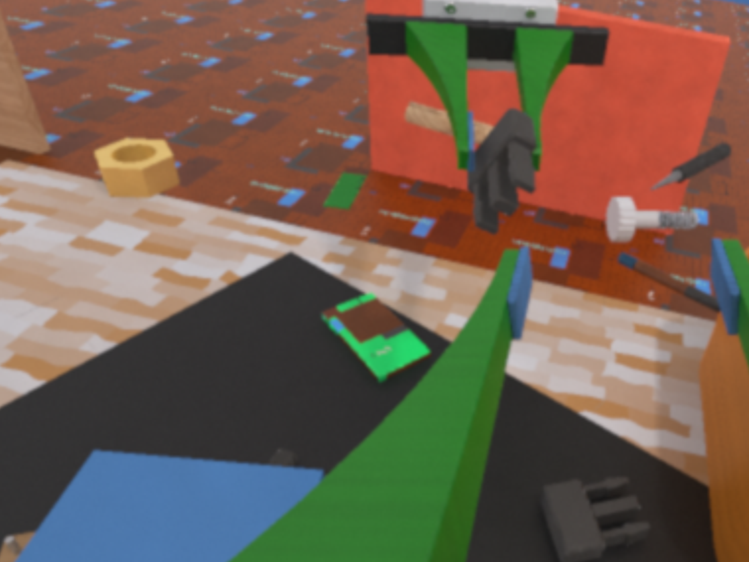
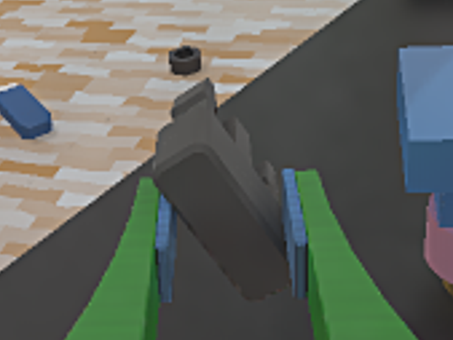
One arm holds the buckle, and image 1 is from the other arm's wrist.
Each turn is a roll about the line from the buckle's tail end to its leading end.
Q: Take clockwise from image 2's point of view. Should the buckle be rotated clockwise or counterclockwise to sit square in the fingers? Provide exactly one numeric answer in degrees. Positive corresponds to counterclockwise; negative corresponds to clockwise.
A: -31.1
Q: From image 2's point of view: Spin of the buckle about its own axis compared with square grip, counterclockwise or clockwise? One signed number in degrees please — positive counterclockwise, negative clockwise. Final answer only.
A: 31.1
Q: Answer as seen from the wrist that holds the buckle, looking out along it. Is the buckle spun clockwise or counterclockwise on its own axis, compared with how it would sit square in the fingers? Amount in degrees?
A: Counterclockwise, 31.1°
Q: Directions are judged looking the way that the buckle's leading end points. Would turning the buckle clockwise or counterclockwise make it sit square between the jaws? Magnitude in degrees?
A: Clockwise, 31.1°
